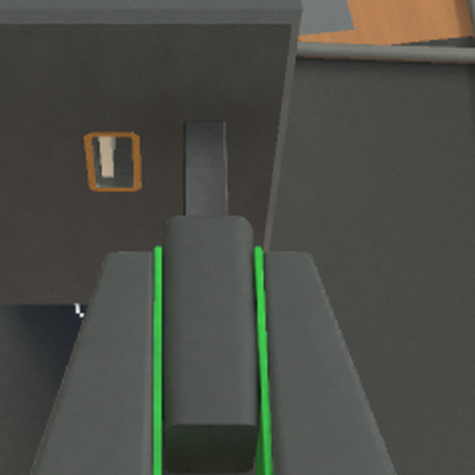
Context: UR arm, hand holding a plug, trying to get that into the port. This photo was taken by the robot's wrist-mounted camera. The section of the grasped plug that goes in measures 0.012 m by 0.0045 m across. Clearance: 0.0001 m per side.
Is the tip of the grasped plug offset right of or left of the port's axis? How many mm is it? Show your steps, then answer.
Tip at (203, 148), port at (113, 162)
Gap along the axis ≈ 3.9 mm
Pushed straight in, it lands at (202, 117)
Its miss has a component of 88.9 px right
Scale that way ≈ 8.6 px/mm
Offset = 88.9 / 8.6 = 10.3 mm
Final answer: Right, 10.3 mm
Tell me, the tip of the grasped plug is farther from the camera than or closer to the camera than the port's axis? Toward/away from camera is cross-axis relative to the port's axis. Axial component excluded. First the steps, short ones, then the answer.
Tip at (203, 148), port at (113, 162)
Gap along the axis ≈ 3.9 mm
Pushed straight in, it lands at (202, 117)
Its miss has a component of 45.7 px closer to the camera
Scale that way ≈ 4.44 px/mm
Offset = 45.7 / 4.44 = 10.3 mm
Final answer: Closer
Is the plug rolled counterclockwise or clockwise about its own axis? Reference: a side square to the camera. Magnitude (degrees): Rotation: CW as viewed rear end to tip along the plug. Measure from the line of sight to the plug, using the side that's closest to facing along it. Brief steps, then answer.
Across its tip, its midline runs from (183, 148) to (223, 148)
Square to the camera, that would run from (183, 148) to (223, 147)
So it's rolled about 2° clockwise
Final answer: Clockwise, 2 degrees
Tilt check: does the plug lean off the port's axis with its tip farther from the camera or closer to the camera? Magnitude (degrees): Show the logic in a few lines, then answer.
If it were straight, the plug would be seen about 60° from end-on
It's seen about 60° from end-on
Its rear end leans 60 - 60 = 0°
Final answer: 0 degrees
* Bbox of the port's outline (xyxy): [91, 136, 134, 187]
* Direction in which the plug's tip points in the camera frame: [0.00, -0.78, 0.62]
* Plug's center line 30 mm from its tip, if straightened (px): (208, 420)
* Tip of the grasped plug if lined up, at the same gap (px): (112, 192)
